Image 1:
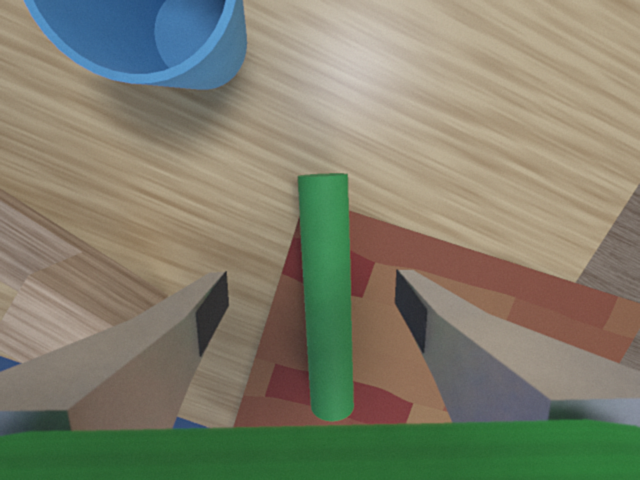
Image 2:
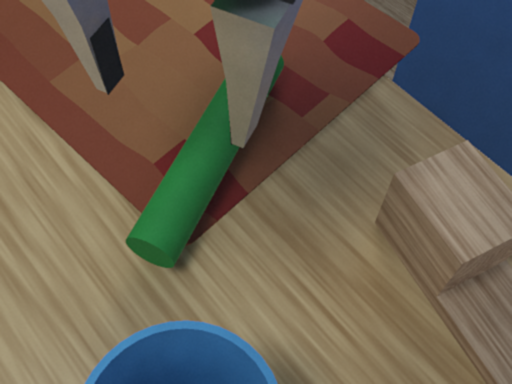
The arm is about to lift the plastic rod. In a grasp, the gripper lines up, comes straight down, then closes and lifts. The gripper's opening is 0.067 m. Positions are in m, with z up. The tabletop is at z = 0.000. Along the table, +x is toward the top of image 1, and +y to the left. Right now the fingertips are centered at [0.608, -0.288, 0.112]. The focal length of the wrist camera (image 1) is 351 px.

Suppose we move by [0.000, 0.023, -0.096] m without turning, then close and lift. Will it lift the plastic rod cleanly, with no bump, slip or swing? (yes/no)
no
